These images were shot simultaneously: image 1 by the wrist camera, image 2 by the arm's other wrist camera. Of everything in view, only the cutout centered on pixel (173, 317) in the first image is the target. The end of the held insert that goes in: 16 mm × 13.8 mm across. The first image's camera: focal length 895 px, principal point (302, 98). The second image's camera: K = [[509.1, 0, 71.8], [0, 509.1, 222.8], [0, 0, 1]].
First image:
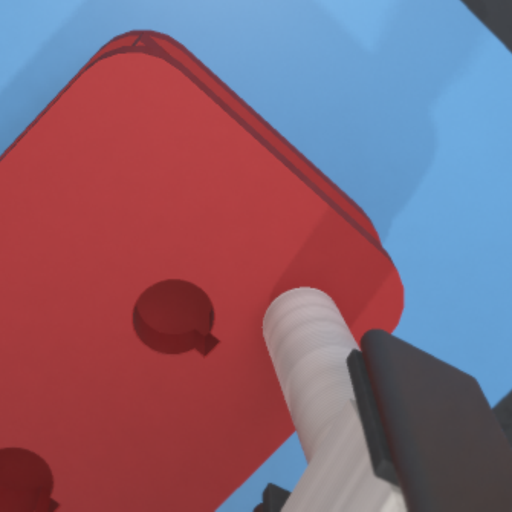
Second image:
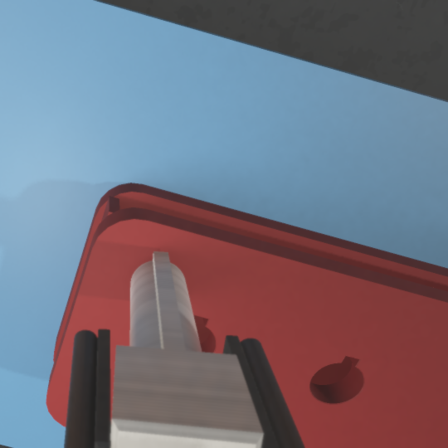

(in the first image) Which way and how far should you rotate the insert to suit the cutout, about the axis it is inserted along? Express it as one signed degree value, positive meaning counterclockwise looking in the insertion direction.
-13.8°

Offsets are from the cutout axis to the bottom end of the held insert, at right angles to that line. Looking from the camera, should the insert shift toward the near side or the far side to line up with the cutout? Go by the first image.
Near side

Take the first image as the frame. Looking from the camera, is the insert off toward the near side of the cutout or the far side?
Far side

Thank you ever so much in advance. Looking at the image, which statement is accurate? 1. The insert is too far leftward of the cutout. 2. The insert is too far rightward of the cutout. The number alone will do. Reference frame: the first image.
2

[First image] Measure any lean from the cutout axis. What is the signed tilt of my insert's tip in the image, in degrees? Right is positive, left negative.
-5.5°

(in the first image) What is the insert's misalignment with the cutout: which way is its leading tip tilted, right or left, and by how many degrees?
Left, 5.5 degrees
